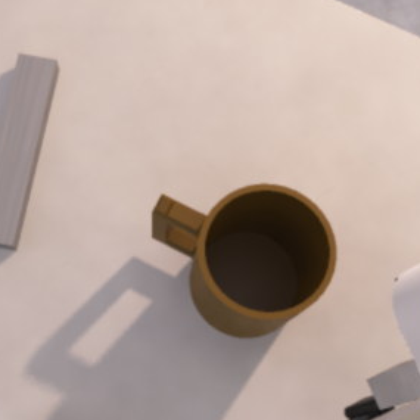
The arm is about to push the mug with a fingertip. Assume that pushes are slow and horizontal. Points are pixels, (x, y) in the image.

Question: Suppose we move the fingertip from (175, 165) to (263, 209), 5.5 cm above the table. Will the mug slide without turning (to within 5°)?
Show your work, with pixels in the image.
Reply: In the image, it goes mostly right.
The center of mass is at (243, 264). Projected to the push's height, it's at (246, 259).
The push's line passes above the center of mass.
Pushing right, above the center of mass, turns it clockwise.
Answer: No.
